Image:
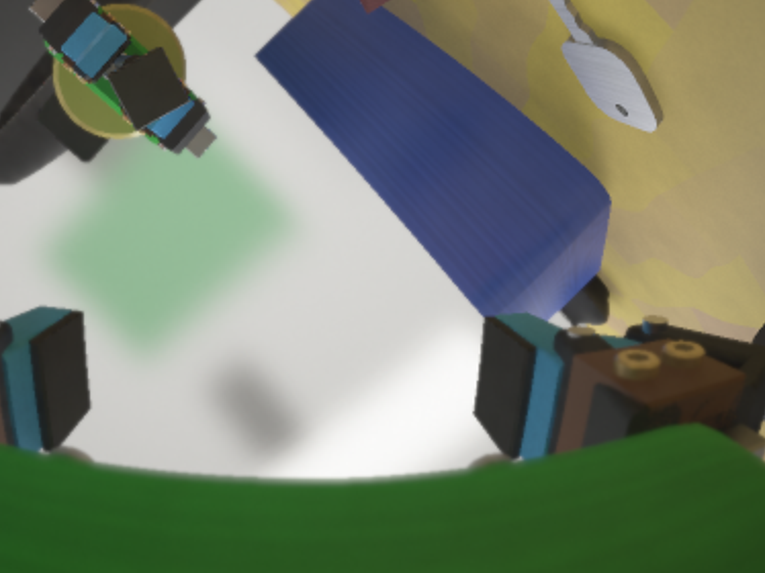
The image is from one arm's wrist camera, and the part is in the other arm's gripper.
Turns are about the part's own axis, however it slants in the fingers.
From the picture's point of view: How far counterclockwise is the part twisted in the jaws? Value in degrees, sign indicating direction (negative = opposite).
-20
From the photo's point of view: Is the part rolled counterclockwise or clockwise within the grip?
clockwise
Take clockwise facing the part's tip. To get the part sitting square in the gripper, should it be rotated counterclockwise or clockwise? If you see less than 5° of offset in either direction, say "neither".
counterclockwise
